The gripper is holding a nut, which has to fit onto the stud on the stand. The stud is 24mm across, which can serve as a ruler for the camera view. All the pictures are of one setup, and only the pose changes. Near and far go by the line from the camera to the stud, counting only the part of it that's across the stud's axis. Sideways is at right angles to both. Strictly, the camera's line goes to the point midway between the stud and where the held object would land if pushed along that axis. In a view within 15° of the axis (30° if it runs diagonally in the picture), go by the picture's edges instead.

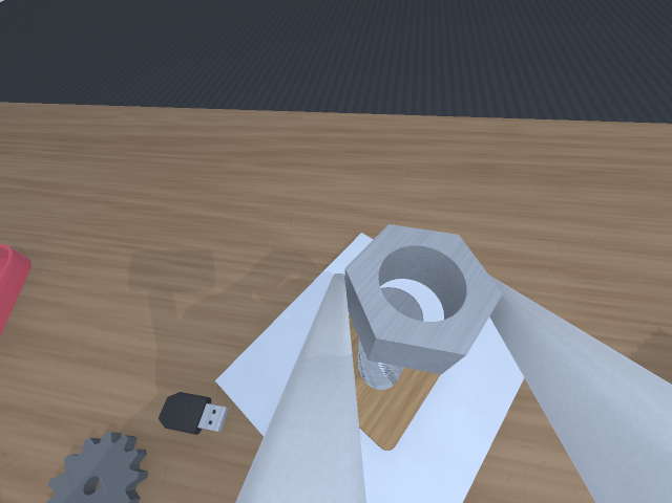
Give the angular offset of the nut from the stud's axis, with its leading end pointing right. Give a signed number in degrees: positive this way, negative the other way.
-4
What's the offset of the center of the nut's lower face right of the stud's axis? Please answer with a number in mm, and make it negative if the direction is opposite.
+5
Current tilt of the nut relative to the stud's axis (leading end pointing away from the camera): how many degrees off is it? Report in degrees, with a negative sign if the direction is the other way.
-2
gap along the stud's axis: 5 mm

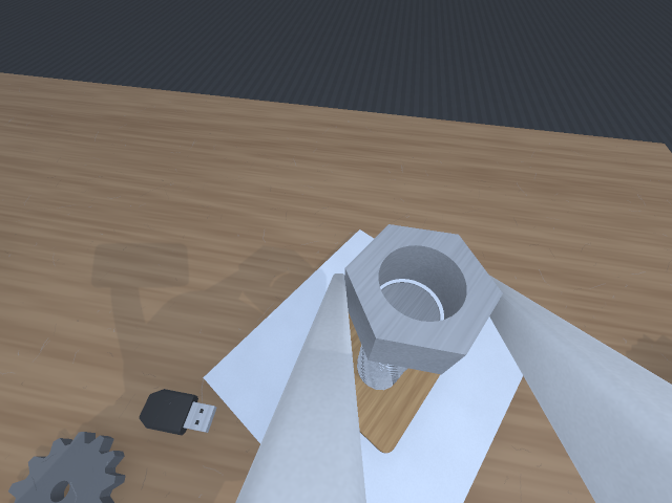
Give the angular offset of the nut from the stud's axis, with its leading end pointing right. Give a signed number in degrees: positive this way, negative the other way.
0
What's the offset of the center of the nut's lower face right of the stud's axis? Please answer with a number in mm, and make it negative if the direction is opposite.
0
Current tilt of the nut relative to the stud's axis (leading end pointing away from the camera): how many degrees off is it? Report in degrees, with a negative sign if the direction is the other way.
0
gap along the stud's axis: 0 mm

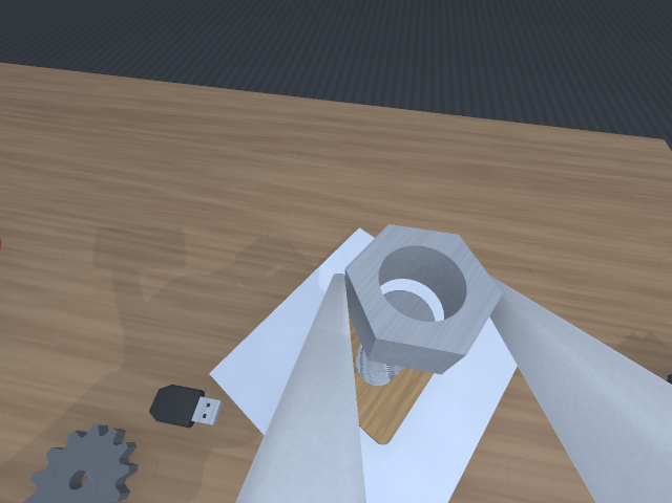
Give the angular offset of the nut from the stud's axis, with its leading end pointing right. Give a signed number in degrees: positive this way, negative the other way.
+2
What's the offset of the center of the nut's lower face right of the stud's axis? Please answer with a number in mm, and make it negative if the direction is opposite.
0
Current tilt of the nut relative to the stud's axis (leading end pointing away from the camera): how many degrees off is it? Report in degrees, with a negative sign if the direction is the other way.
-2
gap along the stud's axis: 7 mm

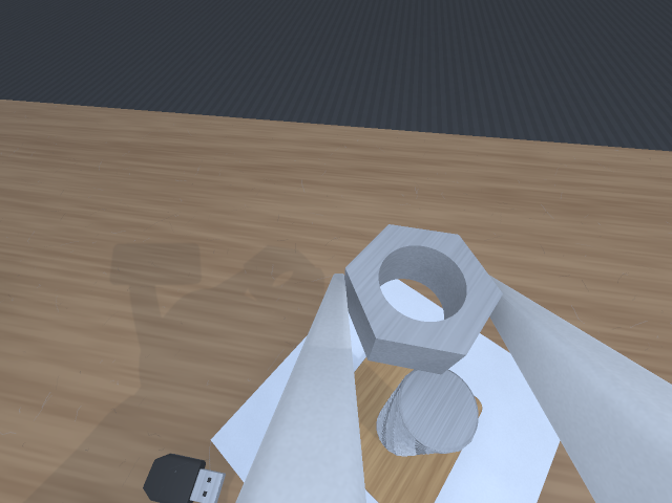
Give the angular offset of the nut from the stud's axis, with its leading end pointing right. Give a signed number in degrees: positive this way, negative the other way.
-2
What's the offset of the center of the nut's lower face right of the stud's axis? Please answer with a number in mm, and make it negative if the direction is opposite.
-6
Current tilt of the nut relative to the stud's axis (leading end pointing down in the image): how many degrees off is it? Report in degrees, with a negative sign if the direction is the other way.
0
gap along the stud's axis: 3 mm
